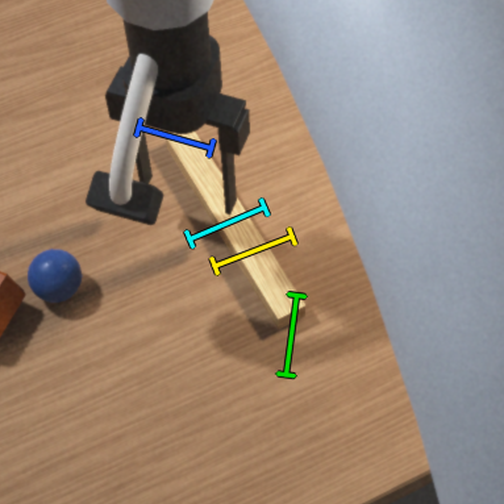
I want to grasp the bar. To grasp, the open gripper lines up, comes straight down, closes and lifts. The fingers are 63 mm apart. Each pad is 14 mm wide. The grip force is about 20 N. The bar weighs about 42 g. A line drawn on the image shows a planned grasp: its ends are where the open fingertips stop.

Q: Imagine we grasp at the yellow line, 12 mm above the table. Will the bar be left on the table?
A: No
